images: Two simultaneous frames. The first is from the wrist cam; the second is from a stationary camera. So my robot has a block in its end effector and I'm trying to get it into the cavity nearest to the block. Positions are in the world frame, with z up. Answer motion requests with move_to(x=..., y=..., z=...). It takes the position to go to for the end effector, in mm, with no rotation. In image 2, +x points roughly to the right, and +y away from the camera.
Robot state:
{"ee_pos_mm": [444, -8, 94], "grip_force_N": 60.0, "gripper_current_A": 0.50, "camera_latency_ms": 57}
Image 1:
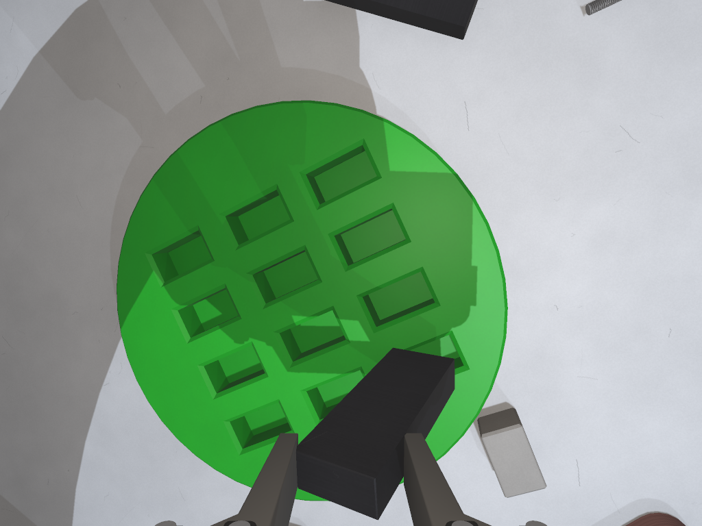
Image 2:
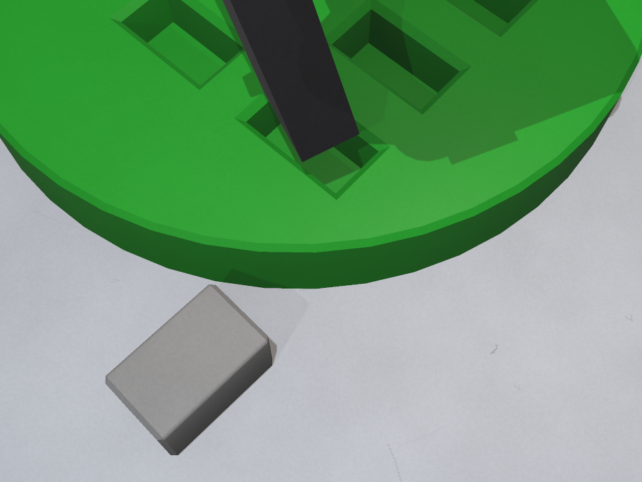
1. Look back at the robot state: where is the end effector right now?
[444, -8, 94]
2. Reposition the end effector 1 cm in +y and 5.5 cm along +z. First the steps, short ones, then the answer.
Now at [444, -8, 94]
Move by [0, 10, 55]
x: 444 + 0 = 444
y: -8 + 10 = 2
z: 94 + 55 = 149
Answer: move_to(x=444, y=2, z=149)
